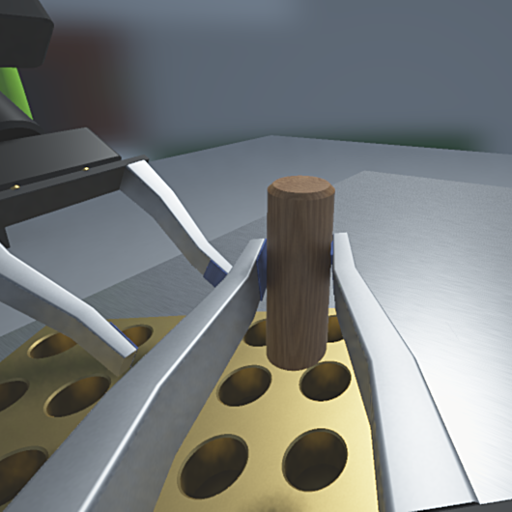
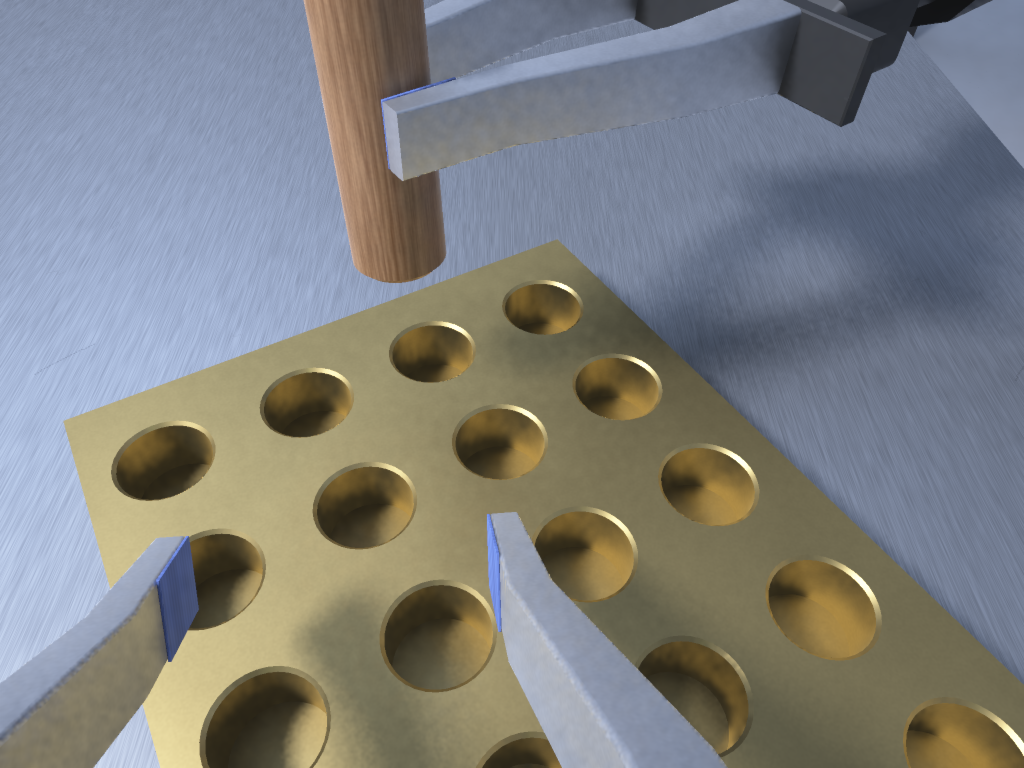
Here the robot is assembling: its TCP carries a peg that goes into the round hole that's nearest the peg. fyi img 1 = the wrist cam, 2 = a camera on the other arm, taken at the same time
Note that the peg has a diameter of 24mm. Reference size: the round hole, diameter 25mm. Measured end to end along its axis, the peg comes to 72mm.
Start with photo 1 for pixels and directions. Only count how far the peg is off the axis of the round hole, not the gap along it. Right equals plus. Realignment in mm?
3.6 mm
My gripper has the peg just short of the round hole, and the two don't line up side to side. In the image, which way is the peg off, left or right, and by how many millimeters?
Left, 3.6 mm
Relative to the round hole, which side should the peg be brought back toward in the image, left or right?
Right
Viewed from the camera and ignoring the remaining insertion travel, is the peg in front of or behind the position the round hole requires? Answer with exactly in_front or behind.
behind
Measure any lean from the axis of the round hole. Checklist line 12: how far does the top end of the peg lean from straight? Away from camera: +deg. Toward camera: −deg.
-2°
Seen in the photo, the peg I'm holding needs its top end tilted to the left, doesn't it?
Yes
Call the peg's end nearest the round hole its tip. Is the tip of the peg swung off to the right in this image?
No.
